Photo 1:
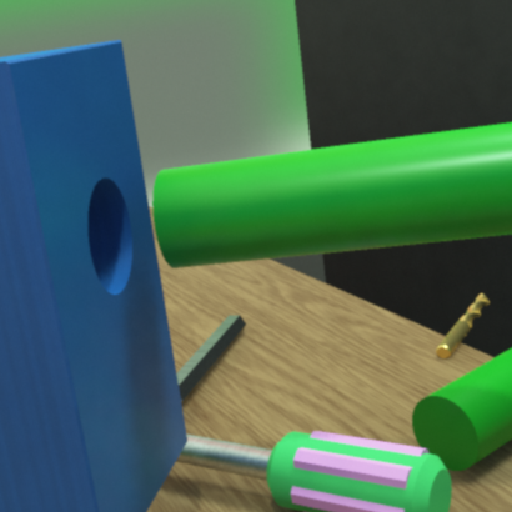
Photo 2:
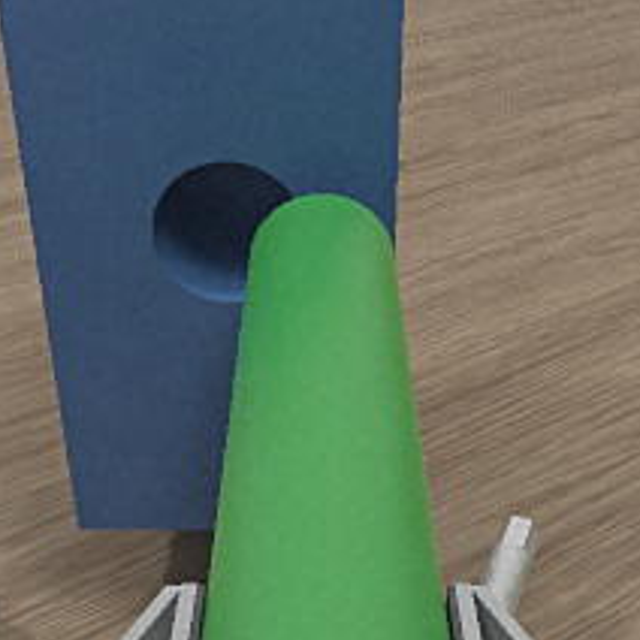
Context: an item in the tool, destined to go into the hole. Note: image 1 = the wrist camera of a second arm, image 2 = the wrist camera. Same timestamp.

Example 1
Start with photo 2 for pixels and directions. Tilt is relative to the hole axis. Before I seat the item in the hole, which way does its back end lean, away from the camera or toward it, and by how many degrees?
Toward the camera, by 2 degrees.

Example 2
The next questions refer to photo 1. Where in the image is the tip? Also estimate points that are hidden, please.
[169, 219]

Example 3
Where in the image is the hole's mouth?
[111, 236]

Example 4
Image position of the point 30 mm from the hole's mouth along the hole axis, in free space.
[245, 225]

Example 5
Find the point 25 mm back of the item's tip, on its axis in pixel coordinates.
[275, 206]

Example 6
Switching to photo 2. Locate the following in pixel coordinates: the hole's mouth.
[228, 234]

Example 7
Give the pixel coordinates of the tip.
[322, 262]

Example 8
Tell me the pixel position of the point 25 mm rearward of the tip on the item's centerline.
[322, 337]

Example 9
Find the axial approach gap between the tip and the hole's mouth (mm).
8.7 mm

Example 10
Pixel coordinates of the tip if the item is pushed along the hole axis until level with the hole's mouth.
[322, 238]

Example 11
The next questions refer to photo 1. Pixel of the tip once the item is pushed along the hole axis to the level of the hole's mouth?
[134, 222]
